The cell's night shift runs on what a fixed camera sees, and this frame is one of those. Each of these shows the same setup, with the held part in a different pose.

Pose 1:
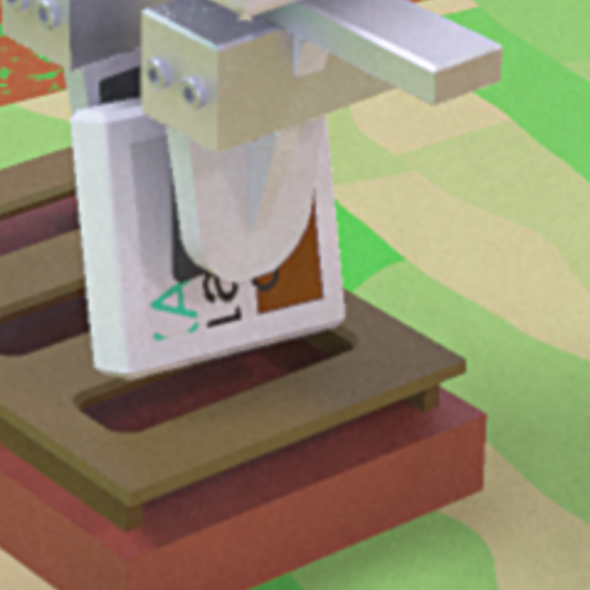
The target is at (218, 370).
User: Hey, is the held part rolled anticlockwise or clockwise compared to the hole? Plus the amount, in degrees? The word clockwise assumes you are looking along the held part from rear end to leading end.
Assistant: 0°
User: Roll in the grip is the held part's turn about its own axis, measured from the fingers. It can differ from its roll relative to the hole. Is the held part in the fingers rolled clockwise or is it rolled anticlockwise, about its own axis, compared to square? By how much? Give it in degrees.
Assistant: Clockwise, 1°
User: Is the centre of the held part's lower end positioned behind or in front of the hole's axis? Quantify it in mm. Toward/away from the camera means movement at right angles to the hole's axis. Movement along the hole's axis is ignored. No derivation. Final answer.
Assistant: 0.0 mm
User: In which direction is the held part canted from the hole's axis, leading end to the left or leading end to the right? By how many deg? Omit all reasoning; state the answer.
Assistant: Right, 7°
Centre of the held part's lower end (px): (222, 349)
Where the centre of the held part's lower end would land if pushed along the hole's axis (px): (222, 370)

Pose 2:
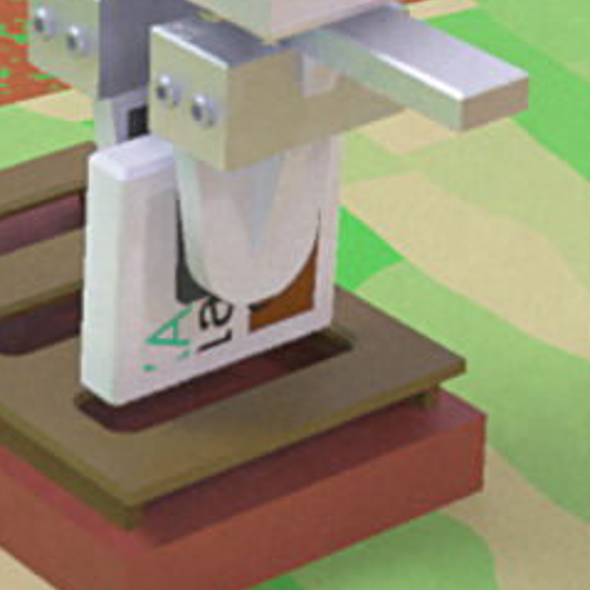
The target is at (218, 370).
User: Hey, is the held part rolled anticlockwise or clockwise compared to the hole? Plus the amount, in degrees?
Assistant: 0°
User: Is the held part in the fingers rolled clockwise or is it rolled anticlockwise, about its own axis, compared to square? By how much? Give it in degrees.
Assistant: 0°
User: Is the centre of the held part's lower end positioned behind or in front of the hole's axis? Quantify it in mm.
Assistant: In front, 0.5 mm
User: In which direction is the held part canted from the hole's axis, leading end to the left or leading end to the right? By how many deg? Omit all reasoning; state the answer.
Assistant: Left, 2°
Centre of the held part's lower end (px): (207, 357)
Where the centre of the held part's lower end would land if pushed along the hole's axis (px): (207, 371)

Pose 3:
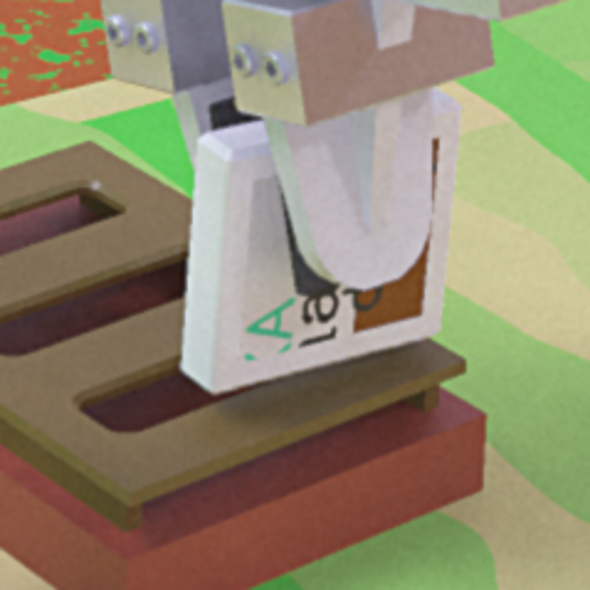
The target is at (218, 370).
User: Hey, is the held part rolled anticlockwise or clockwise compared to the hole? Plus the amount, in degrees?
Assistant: Clockwise, 5°
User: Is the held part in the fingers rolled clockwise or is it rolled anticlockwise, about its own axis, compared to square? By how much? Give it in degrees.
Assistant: 0°
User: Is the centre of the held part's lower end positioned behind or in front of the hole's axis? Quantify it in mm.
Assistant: In front, 0.1 mm
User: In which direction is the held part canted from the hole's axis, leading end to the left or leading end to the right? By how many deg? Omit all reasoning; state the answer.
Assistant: Left, 3°
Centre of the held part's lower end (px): (311, 355)
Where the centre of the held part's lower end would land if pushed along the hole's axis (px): (311, 374)

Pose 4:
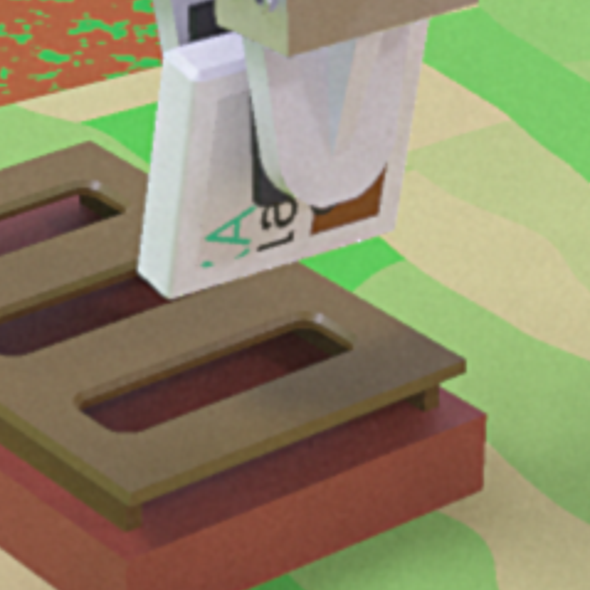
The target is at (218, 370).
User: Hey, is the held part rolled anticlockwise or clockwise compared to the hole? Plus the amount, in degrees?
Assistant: Clockwise, 4°
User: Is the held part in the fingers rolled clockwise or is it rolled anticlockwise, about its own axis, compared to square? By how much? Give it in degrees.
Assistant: 0°
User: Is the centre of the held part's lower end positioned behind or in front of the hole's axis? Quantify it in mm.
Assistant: Behind, 5.4 mm
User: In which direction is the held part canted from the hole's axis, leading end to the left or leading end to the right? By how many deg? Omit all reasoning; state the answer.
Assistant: Left, 5°
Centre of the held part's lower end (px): (267, 254)
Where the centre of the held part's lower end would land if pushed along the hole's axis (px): (264, 355)

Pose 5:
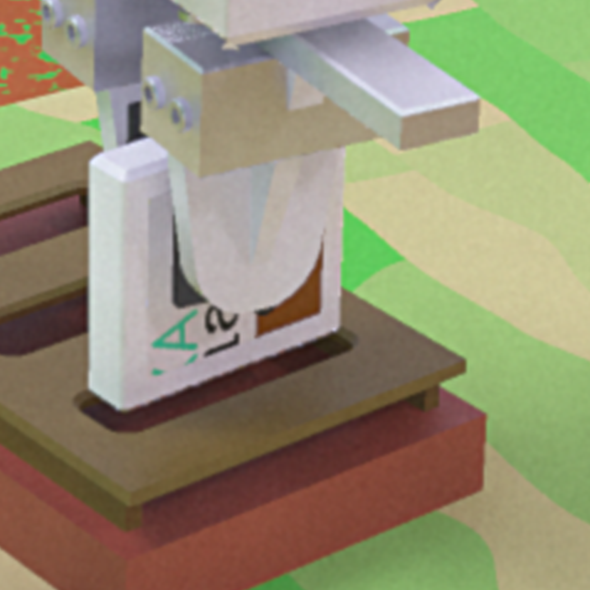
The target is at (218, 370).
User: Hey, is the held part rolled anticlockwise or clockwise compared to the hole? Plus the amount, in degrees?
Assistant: 0°
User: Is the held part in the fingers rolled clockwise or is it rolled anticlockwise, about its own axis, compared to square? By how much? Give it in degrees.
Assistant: Anticlockwise, 10°
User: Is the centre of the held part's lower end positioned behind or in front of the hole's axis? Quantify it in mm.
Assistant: In front, 0.3 mm
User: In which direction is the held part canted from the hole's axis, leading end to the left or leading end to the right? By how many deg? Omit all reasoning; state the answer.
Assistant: 0°
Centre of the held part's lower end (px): (215, 363)
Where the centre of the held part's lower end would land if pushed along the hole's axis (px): (215, 371)

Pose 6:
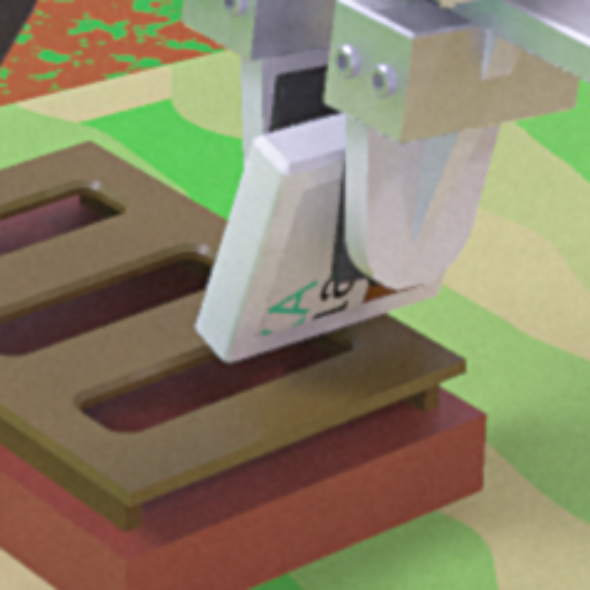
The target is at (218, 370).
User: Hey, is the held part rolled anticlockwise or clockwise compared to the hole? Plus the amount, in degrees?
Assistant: Clockwise, 2°
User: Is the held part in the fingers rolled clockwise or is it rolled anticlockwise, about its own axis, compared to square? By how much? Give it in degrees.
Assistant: 0°
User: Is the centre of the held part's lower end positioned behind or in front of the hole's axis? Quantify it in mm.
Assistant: Behind, 15.3 mm
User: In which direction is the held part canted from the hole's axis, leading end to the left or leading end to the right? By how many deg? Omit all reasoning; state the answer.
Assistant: Left, 12°
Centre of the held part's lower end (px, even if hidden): (316, 315)
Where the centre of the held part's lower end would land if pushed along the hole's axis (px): (316, 325)

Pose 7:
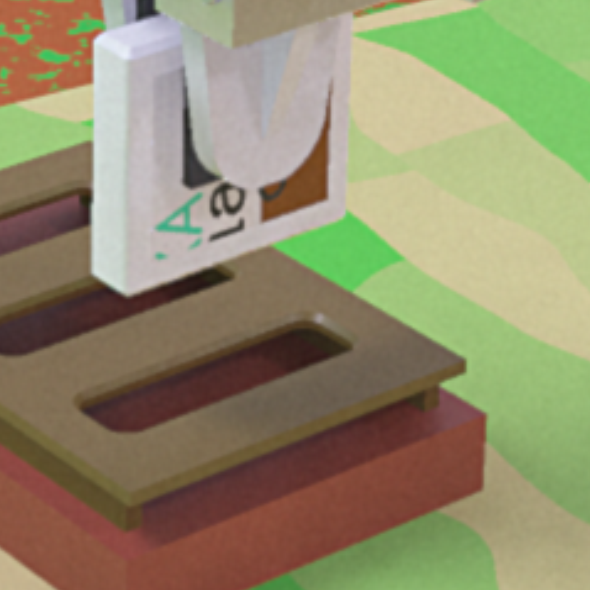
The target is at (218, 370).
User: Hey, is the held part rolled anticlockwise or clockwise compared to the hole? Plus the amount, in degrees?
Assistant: 0°
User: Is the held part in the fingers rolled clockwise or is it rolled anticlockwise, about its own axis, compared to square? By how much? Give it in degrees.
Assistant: 0°
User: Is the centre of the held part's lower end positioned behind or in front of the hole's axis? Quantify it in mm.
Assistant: 0.0 mm
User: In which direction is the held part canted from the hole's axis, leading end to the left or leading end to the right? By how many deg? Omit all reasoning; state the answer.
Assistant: 0°
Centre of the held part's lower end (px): (220, 249)
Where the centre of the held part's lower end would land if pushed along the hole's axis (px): (218, 370)

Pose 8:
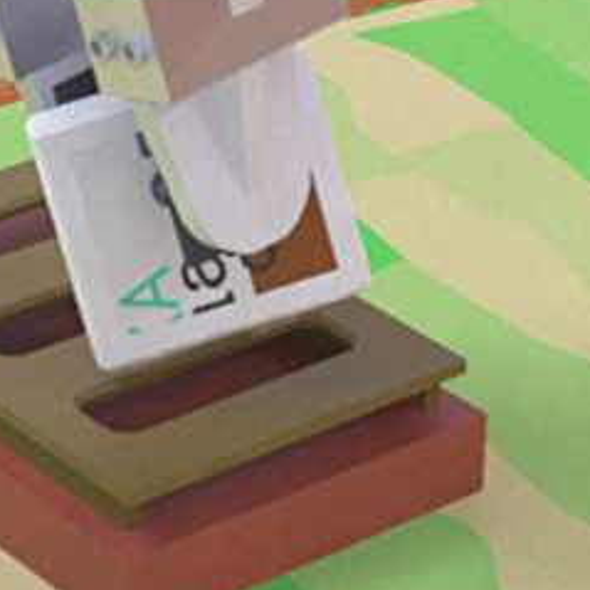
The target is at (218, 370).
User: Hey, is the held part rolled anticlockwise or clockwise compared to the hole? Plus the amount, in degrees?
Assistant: Clockwise, 28°
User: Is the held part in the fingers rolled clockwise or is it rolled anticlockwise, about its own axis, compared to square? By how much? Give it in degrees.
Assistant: Clockwise, 28°
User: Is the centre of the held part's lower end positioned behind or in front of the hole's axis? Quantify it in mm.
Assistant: In front, 1.3 mm
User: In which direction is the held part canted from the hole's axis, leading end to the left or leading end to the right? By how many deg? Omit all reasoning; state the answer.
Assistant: Right, 16°
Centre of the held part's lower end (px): (234, 324)
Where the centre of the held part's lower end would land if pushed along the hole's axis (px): (233, 375)
